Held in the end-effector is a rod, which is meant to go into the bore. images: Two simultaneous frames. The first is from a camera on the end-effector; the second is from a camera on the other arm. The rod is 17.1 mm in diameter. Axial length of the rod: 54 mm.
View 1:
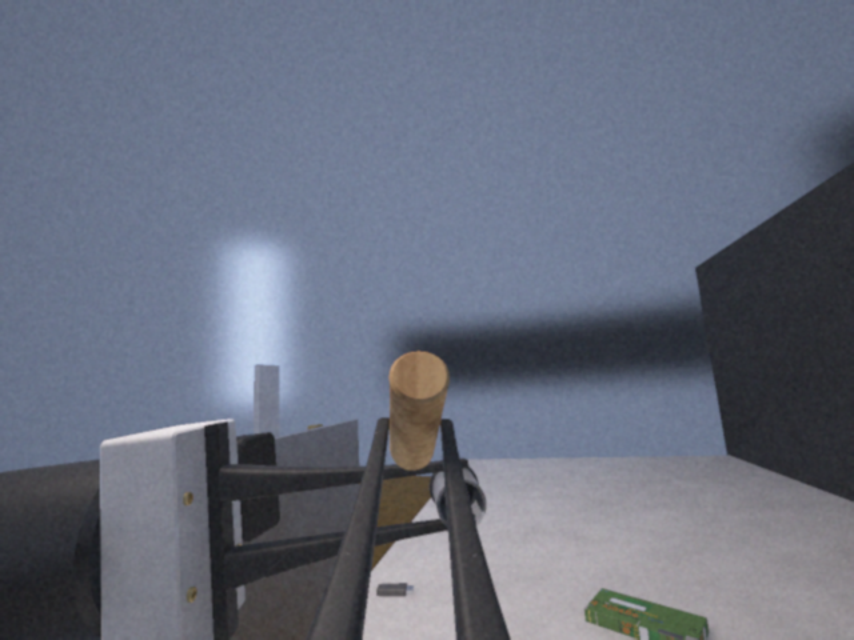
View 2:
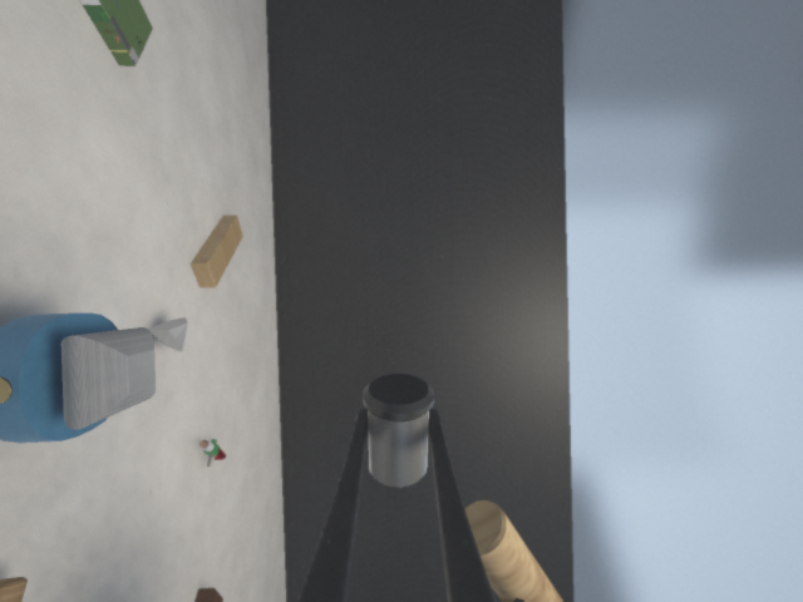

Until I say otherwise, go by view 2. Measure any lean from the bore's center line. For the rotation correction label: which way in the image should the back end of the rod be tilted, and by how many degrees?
Left, 29°

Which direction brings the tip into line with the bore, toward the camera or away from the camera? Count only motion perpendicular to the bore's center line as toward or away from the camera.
Away

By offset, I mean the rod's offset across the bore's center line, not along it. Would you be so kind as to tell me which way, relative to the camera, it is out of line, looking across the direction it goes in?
Toward the camera

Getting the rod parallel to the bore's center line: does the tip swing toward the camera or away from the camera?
Away

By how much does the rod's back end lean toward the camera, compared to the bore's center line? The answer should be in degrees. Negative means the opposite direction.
-10
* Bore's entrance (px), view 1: (461, 504)
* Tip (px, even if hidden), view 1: (412, 448)
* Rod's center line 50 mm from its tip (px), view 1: (418, 382)
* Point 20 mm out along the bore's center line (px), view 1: (469, 522)
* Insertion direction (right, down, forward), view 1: [-0.04, 0.14, 0.99]
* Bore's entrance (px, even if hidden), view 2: (397, 465)
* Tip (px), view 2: (478, 524)
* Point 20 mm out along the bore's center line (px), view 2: (397, 511)
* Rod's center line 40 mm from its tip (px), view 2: (527, 592)
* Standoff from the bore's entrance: 7.3 mm
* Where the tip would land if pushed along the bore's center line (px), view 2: (480, 505)
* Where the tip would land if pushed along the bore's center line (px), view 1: (411, 445)
